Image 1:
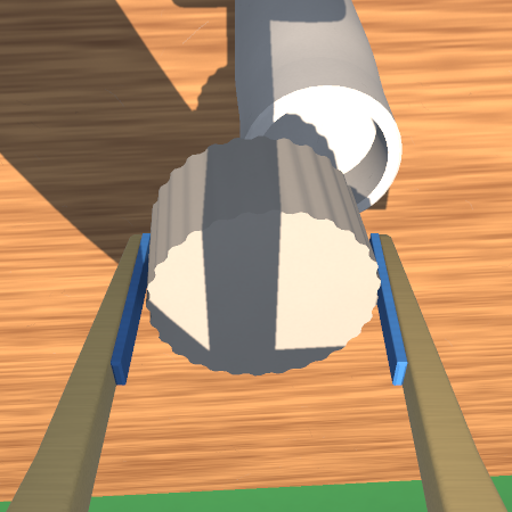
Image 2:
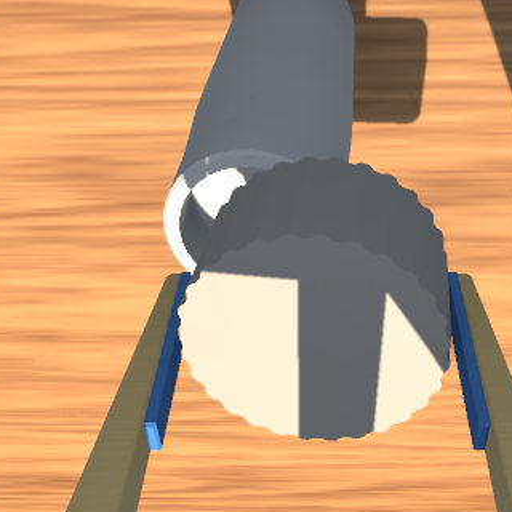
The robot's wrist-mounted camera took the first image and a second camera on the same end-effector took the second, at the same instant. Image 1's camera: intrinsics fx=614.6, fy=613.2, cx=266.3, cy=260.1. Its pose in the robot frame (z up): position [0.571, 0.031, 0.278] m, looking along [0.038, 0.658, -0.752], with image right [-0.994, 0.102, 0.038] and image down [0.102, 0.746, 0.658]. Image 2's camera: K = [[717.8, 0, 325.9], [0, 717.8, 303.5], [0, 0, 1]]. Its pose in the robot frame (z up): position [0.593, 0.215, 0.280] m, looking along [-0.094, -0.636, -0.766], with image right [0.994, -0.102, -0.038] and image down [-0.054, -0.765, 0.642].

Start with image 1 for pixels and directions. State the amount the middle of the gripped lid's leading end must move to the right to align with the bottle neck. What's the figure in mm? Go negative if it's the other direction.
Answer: 18.9
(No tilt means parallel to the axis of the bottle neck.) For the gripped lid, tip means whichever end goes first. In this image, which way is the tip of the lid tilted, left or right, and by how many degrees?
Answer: Left, 3 degrees
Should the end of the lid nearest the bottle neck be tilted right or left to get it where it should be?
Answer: right
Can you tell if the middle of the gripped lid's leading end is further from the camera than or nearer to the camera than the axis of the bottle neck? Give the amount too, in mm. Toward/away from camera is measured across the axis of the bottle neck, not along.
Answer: further, 3.4 mm
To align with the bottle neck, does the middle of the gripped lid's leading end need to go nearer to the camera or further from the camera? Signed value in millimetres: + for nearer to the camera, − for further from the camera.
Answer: 3.4
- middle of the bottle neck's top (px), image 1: (321, 162)
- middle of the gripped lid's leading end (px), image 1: (254, 225)
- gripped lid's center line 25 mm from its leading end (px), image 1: (264, 296)
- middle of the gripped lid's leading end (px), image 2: (326, 264)
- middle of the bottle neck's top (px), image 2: (253, 232)
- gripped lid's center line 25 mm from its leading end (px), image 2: (313, 342)
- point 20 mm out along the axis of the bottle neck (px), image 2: (242, 284)
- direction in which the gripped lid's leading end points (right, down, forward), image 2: [0.10, -0.63, 0.77]
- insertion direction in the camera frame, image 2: [0.04, -0.64, 0.77]
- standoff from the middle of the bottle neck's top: 19.3 mm
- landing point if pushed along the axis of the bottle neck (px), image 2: (329, 214)
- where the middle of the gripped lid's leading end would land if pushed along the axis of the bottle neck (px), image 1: (252, 181)
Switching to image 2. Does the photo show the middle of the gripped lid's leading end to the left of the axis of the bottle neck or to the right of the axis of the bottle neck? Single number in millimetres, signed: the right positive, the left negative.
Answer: 17.4
